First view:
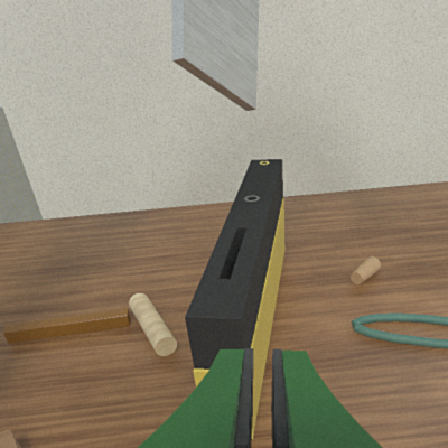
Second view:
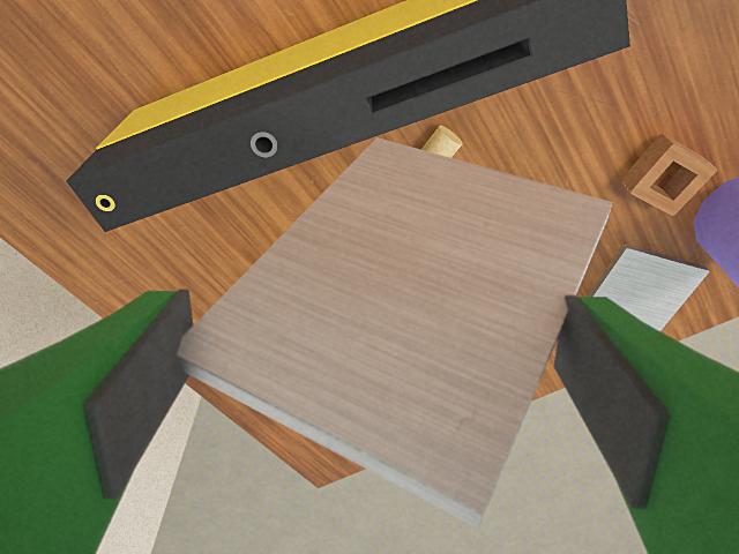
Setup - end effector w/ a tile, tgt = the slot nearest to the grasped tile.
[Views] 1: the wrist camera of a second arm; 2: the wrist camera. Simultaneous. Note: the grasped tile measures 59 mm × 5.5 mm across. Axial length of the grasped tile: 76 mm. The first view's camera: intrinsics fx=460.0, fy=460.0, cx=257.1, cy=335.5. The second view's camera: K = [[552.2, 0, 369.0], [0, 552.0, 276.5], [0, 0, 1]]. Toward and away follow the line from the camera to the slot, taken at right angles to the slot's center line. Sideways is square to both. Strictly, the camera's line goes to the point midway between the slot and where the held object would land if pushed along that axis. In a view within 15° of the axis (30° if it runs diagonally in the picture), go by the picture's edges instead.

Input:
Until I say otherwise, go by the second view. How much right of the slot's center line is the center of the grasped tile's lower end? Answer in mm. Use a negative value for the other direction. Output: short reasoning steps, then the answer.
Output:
Leading end at (484, 176), slot at (446, 77)
Gap along the axis ≈ 79.9 mm
Pushed straight in, it lands at (447, 77)
Its miss has a component of 0.3 px right
Scale that way ≈ 2.89 px/mm
Offset = 0.3 / 2.89 = 0.1 mm
Answer: 0.1
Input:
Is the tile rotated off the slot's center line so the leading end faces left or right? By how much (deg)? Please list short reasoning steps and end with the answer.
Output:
Leading end at (484, 176)
50 mm back along its center line: (385, 319)
If it were straight, that would be at (533, 308)
The difference has a component of 146.2 px left
At about 5.59 px/mm, that's 146.2 / 5.59 = 26.2 mm
Its rear end leans asin(26.2 / 50) = 32° that way, so its leading end points right
Answer: right, 32°
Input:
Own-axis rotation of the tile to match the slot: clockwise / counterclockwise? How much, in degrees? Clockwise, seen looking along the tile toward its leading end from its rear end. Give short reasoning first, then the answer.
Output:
Across its leading end, its midline runs from (377, 146) to (609, 211)
Matched to the slot, that would run from (385, 180) to (614, 170)
So it's rolled about 21° clockwise
Answer: counterclockwise, 21°
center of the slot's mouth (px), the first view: (233, 250)
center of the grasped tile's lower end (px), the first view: (219, 88)
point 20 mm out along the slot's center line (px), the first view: (230, 215)
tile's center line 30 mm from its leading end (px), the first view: (220, 15)
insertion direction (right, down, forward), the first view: [0.05, 0.78, 0.62]
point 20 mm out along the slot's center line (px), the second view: (453, 96)
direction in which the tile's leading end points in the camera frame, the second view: [0.49, -0.65, 0.58]
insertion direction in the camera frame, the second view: [0.00, -0.59, 0.81]
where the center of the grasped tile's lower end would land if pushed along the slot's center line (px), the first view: (234, 250)
